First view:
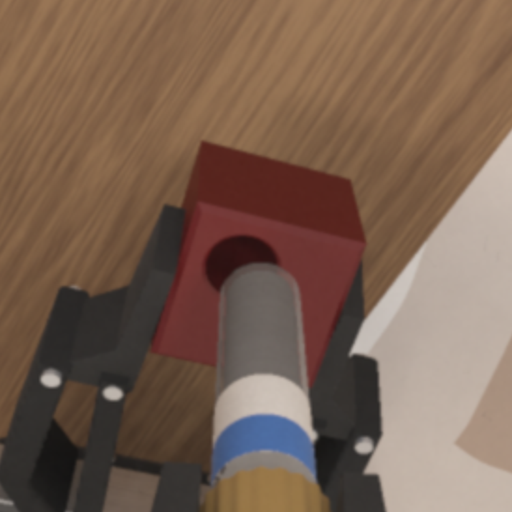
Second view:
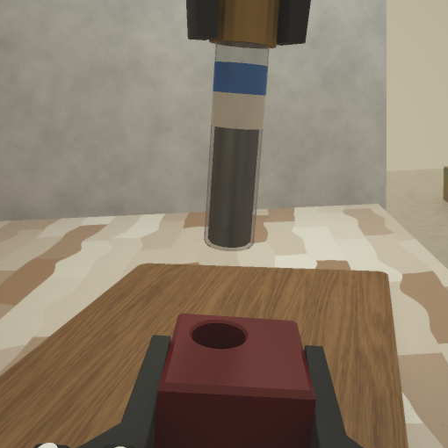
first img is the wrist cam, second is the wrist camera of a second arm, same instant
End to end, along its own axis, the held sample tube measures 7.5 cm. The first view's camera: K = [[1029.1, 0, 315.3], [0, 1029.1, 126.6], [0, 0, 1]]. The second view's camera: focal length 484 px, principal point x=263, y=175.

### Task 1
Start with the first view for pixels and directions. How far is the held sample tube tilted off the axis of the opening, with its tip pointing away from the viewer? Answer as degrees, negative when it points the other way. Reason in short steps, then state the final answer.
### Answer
Tip at x=260, y=295
50 mm back along its center line: x=263, y=469
If it were straight, that would be at x=269, y=469
The difference has a component of 0.6 px toward the viewer
At about 5.17 px/mm, that's 0.6 / 5.17 = 0.1 mm
Its tail end leans asin(0.1 / 50) = 0° that way
So: 0
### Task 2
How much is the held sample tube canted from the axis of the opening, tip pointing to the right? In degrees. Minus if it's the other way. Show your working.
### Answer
Tip at x=260, y=295
50 mm back along its center line: x=263, y=469
If it were straight, that would be at x=269, y=469
The difference has a component of 5.7 px to the left
At about 6.53 px/mm, that's 5.7 / 6.53 = 0.9 mm
Its tail end leans asin(0.9 / 50) = 1° that way, so its tip points to the right
So: 1
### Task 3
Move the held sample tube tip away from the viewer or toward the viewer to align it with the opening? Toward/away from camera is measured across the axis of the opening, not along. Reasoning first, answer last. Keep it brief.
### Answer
The first view: tip at x=260, y=295, opening at x=241, y=269
The second view: tip at x=228, y=243, opening at x=219, y=333
Let g be the gap along the axis, d the offset away from the first view's camera, and s the offset to the right in the first view
s ≈ 3.7 mm
In the first view it looks 5.1 mm out along the axis: 0.51 g + 0.86 d - 0.01 s = 5.1
In the second view it looks 26.8 mm out along the axis: 0.88 g - 0.45 d + 0.15 s = 26.8
Solving: g = 25.2 mm, d = -9.0 mm
So: away
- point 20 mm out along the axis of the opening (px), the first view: x=242, y=319
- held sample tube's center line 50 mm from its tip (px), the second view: x=240, y=82
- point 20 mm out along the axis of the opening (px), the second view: x=224, y=270
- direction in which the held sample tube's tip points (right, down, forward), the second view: [-0.08, 0.98, 0.17]
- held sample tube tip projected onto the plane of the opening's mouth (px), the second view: x=222, y=318
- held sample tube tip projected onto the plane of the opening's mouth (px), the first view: x=256, y=233
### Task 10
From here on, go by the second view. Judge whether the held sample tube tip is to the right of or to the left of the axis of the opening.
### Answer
right
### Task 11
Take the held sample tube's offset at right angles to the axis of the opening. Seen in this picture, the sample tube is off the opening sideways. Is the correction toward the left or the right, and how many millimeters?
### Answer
Toward the left, 0.6 mm
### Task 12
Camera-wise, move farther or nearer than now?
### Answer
Nearer
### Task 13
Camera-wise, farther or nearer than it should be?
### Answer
Farther
